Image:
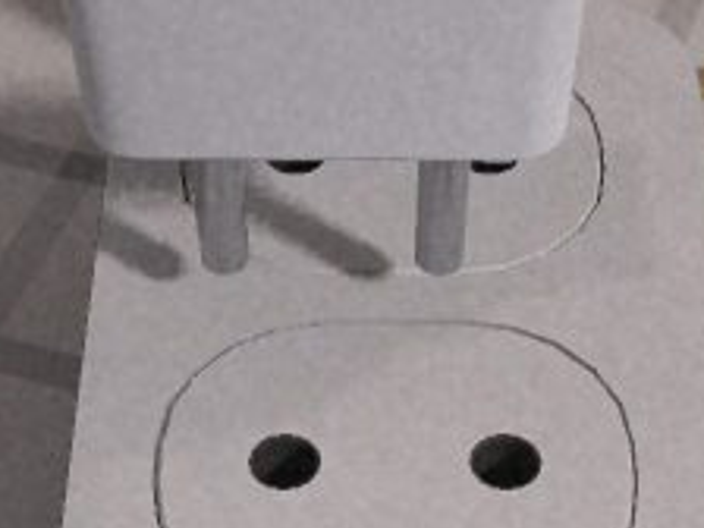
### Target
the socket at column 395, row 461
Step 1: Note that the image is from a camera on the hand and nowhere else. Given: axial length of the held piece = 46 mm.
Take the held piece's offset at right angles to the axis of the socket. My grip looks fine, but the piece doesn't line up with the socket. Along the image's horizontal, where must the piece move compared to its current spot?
To the right of it.
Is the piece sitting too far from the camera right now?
Yes
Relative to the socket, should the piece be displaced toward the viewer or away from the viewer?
Toward the viewer
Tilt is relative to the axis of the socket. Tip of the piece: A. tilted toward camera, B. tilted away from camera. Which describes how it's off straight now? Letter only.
B
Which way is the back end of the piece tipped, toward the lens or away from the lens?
Toward the lens
